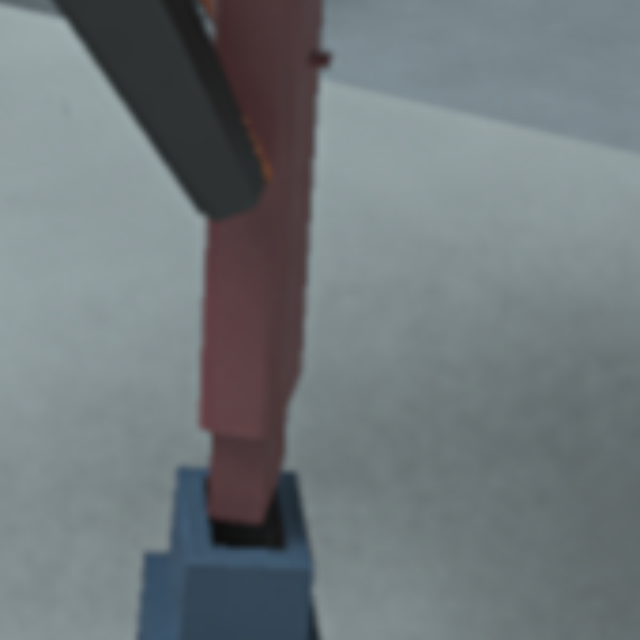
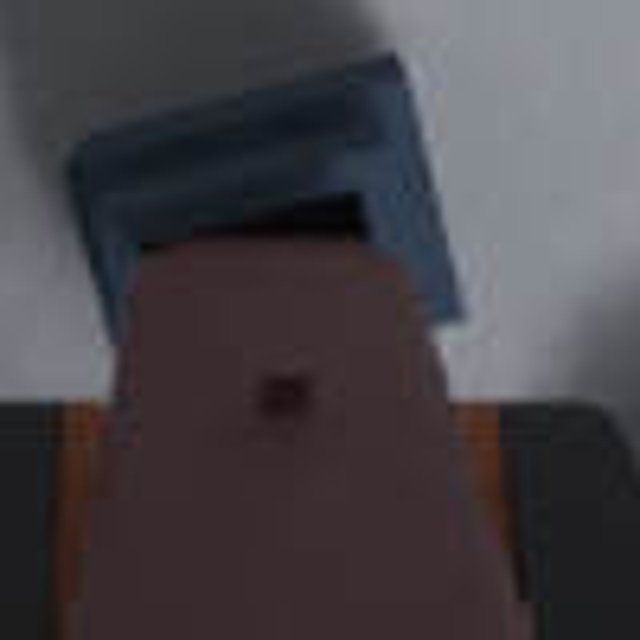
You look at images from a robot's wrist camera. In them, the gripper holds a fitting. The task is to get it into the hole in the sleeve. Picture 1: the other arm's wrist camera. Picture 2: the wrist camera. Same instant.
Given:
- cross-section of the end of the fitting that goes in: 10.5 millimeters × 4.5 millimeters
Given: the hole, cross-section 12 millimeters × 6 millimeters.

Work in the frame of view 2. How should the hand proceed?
Tilt the fitting's back end 3° toward the top of the picture, pivoting on its tip. Turn it 15° anticlockwise, as seen from its back end. Then guide it straight in.
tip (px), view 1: [246, 492]
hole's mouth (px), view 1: [244, 512]
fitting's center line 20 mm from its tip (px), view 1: [257, 274]
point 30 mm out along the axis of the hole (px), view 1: [279, 181]
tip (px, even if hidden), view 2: [269, 279]
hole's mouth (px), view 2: [263, 273]
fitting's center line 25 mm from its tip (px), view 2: [277, 402]
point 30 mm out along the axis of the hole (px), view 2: [253, 389]
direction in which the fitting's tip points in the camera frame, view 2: [0.02, -0.33, 0.94]
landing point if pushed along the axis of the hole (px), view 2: [270, 272]
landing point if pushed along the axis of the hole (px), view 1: [244, 515]

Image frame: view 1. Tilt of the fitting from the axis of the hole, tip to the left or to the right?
right

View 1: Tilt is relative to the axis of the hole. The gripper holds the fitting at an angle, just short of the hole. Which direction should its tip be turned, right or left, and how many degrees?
Left, 3 degrees
